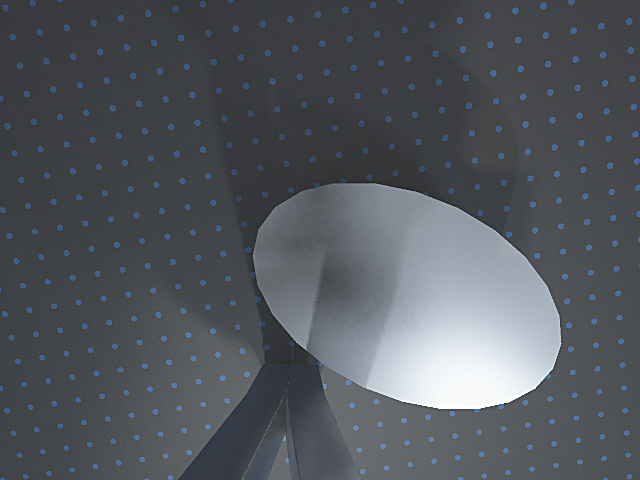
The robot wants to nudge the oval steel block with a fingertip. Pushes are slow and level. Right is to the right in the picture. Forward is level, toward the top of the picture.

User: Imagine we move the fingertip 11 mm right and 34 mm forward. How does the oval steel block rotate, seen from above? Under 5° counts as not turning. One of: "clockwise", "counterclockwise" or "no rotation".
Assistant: clockwise

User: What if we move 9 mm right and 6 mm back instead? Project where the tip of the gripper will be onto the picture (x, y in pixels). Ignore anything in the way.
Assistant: (317, 398)

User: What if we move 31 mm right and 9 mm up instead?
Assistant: (387, 396)

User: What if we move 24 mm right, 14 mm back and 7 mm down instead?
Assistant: (360, 410)
